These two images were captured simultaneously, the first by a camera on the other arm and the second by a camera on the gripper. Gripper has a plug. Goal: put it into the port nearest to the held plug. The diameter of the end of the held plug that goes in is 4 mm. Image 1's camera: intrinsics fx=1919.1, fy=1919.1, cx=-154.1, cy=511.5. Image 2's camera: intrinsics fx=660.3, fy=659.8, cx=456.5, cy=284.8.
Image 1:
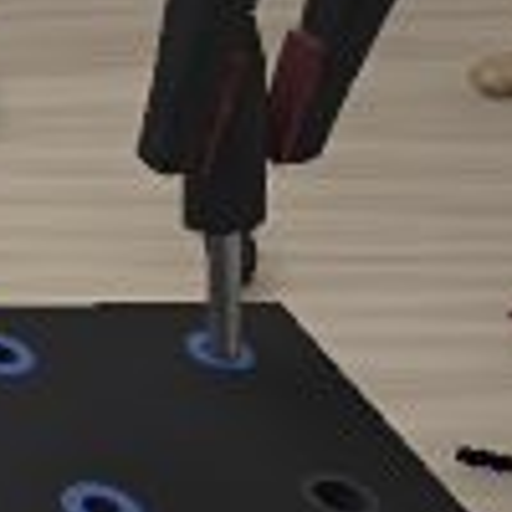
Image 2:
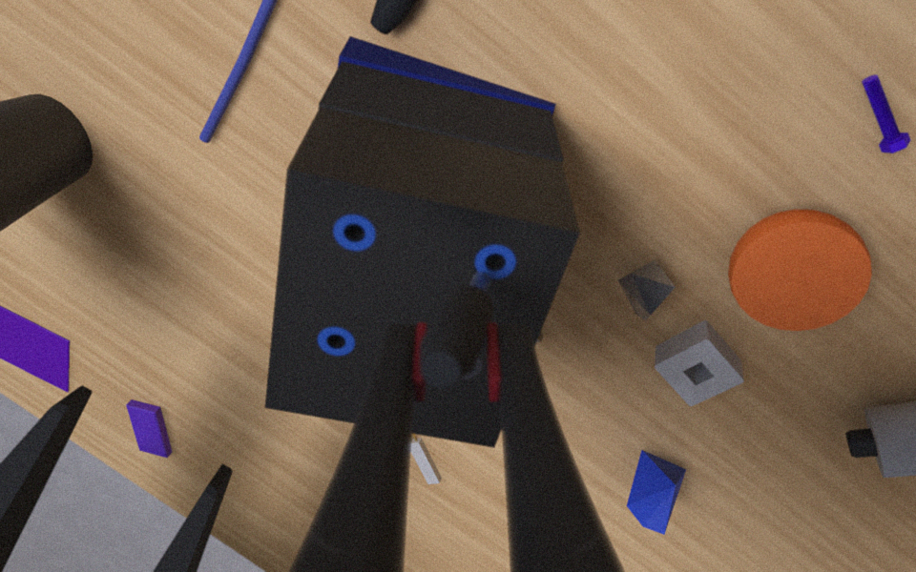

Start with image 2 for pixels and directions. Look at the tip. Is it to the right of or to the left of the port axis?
Left
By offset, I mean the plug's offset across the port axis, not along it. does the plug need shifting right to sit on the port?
yes
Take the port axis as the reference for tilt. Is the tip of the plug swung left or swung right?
It's swung right.
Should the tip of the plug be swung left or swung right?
It should be swung left.
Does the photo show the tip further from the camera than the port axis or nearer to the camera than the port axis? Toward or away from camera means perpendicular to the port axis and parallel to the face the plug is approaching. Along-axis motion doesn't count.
Further
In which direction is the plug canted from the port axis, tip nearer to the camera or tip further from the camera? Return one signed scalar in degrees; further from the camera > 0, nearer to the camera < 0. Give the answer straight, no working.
16
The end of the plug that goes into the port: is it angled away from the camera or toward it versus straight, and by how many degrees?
Away from the camera, 16°
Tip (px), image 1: (224, 354)
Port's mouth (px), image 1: (220, 350)
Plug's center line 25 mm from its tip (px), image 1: (222, 165)
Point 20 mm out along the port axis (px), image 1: (267, 214)
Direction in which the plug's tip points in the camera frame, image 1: [0.10, 0.88, 0.47]
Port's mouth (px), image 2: (495, 262)
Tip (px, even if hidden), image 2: (482, 279)
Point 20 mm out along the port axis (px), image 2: (498, 317)
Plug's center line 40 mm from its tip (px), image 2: (446, 356)
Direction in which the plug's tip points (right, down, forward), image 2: [0.18, -0.33, 0.93]
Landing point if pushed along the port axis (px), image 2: (481, 274)
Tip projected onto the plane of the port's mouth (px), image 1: (219, 367)
